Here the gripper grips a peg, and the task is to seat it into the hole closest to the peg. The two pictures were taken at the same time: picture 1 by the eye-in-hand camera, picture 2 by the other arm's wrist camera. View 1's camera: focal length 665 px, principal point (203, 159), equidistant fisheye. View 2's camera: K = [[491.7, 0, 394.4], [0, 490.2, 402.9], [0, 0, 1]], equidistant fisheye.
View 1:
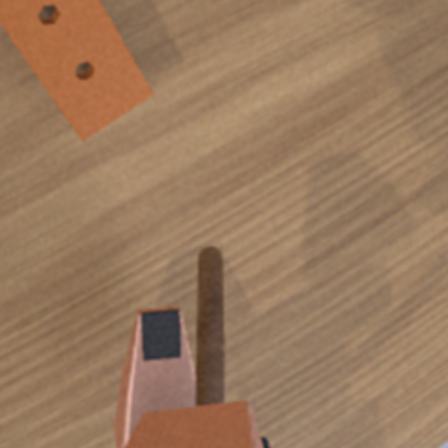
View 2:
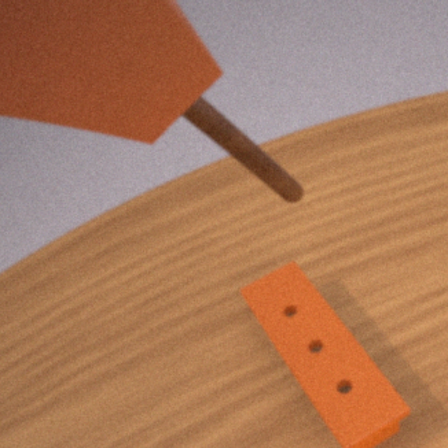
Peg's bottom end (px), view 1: (210, 249)
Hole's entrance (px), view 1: (84, 71)
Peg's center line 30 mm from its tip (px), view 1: (210, 393)
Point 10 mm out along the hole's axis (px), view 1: (94, 85)
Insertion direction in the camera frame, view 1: [-0.42, -0.50, 0.75]
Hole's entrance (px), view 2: (344, 386)
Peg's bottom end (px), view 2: (298, 197)
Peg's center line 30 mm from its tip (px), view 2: (202, 115)
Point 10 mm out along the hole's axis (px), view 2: (340, 372)
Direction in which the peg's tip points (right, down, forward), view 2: [0.42, 0.20, 0.89]
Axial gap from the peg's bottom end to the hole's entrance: 83.5 mm
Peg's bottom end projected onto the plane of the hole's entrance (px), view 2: (343, 386)
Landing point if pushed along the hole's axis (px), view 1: (83, 71)

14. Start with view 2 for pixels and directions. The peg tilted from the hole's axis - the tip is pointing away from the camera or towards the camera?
Away

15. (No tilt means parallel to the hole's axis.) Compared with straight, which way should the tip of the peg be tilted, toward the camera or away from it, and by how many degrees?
Toward the camera, 7°

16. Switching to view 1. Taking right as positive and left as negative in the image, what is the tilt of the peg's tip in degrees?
25°

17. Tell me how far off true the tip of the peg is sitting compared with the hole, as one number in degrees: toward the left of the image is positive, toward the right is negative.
-25°
